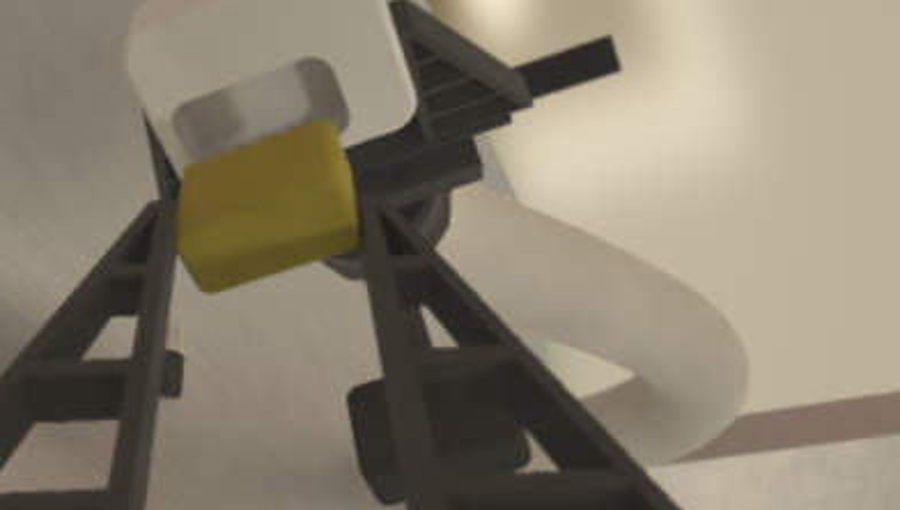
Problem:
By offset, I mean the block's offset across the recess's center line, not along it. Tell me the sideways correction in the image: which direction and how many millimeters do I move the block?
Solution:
Left, 1.0 mm
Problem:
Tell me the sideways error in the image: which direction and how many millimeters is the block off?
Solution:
Right, 1.0 mm
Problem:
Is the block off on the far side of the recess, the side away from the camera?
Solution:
Yes
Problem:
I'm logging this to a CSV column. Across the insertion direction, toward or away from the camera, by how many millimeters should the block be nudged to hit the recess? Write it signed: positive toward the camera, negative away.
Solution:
2.2
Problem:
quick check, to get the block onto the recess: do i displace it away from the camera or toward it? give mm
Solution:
toward the camera, 2.2 mm
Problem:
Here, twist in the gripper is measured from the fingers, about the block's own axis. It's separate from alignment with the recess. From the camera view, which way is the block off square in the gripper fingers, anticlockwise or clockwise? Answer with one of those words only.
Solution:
anticlockwise
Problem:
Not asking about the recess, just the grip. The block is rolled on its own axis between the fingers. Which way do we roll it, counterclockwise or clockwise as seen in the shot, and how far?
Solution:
Clockwise, 20.3°
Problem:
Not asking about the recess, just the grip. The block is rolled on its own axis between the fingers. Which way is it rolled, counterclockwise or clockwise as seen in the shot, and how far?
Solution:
Counterclockwise, 20.3°
